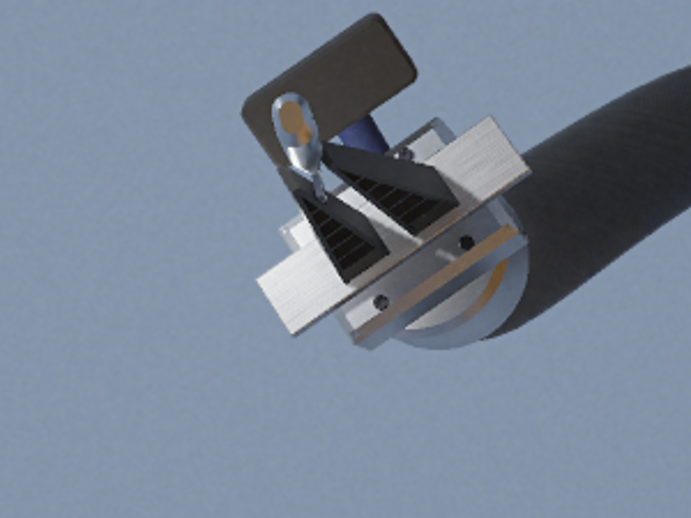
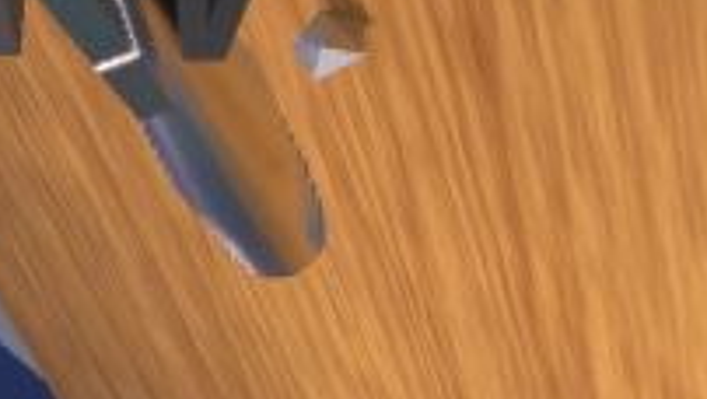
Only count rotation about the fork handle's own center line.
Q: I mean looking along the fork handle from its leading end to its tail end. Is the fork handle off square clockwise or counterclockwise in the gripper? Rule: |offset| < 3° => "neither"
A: clockwise
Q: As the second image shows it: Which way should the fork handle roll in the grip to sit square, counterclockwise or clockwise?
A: clockwise
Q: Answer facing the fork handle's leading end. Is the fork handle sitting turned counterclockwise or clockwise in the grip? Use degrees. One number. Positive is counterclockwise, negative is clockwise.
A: -21
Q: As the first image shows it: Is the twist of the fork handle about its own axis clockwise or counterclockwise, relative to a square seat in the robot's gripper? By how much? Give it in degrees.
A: clockwise, 21°
